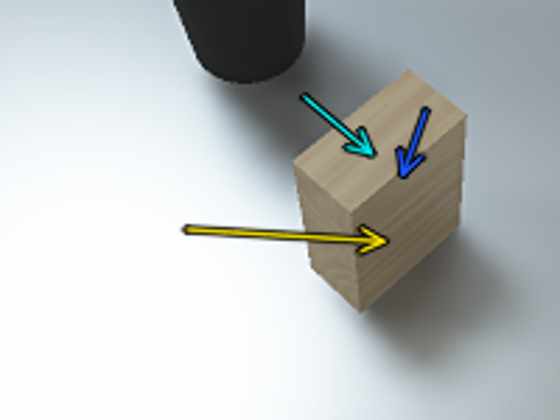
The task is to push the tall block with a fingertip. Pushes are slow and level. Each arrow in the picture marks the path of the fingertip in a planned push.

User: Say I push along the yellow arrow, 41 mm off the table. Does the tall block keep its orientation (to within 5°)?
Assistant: No.
